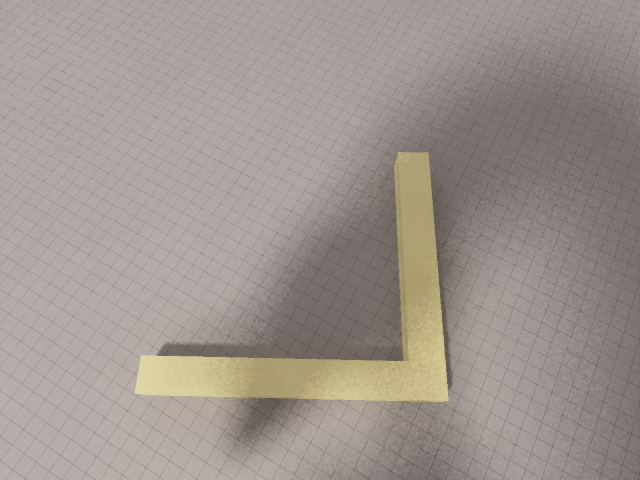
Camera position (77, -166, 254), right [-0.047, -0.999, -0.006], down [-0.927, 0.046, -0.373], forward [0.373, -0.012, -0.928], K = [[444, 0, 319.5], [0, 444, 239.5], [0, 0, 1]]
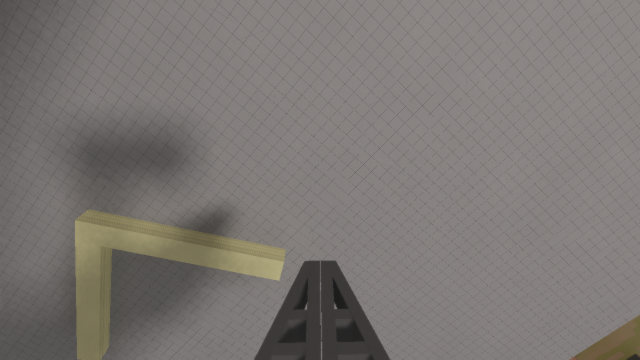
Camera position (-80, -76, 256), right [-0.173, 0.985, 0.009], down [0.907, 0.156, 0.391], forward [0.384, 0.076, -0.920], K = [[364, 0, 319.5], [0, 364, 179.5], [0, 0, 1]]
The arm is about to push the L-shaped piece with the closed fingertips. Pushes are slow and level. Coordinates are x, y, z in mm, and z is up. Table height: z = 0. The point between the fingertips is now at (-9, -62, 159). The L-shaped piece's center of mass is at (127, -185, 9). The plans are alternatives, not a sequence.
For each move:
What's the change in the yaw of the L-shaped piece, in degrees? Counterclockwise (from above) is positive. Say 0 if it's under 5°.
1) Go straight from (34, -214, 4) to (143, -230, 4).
30
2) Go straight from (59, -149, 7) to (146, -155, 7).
-24
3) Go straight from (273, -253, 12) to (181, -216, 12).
0
